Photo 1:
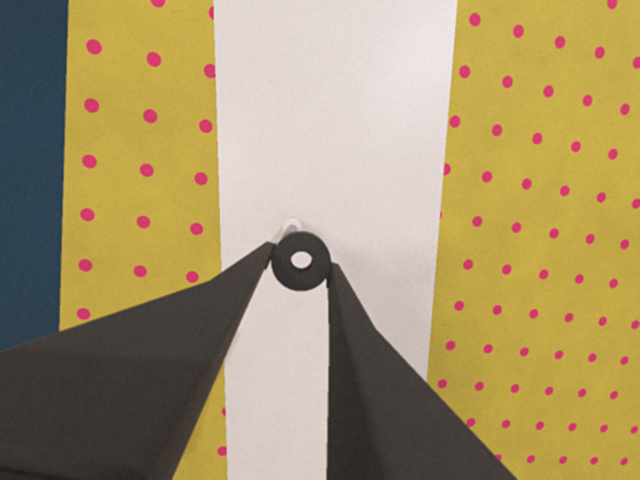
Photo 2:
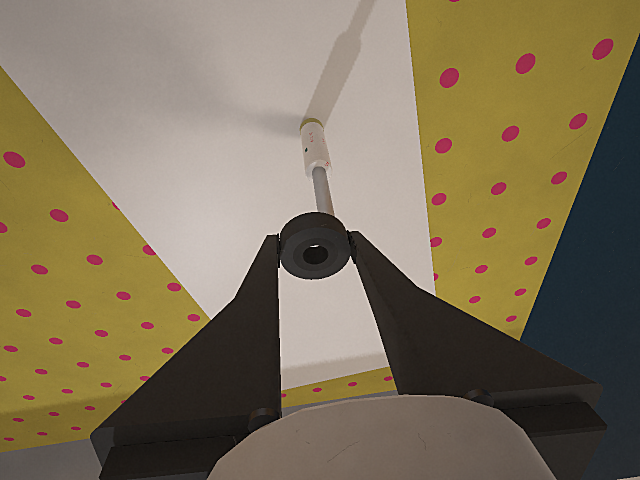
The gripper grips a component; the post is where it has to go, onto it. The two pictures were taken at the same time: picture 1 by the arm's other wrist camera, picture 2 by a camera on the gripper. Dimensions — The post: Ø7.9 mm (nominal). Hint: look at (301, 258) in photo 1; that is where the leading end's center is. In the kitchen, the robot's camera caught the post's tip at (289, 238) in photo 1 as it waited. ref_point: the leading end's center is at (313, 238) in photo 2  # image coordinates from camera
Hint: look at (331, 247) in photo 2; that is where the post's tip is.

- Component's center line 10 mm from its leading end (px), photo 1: (301, 262)
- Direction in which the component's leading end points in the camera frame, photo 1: [-0.08, -0.13, 0.99]
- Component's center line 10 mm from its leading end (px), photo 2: (315, 254)
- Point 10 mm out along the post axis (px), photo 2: (334, 264)
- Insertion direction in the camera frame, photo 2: [-0.09, -0.66, 0.75]
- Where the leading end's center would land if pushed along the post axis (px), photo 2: (312, 235)
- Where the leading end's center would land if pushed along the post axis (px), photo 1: (301, 257)
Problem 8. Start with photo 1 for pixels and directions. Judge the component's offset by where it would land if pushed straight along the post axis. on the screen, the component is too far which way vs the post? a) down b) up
a
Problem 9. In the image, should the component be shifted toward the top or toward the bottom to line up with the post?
Toward the top
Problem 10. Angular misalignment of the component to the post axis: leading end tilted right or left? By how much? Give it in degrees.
Right, 1°
